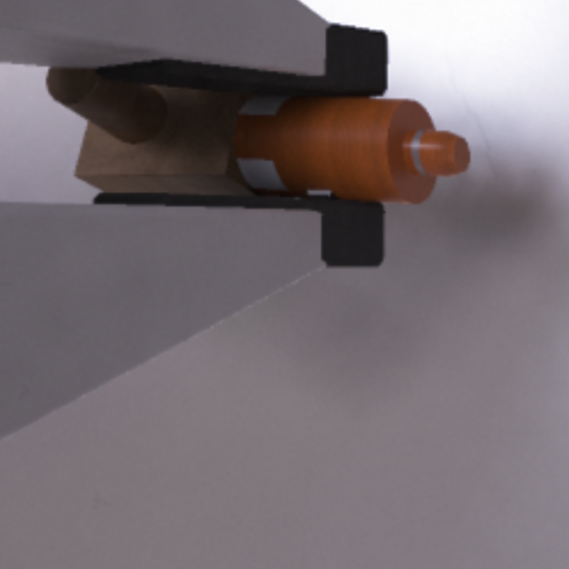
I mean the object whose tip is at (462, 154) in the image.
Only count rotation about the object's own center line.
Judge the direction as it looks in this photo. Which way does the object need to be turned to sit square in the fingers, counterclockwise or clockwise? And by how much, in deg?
17.7° counterclockwise

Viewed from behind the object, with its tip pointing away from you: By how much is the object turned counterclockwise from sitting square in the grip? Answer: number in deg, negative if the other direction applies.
17.7

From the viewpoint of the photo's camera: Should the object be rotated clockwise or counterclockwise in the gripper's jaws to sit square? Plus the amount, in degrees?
17.7° counterclockwise

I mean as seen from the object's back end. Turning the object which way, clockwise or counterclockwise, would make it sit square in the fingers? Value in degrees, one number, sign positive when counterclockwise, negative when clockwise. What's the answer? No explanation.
-17.7
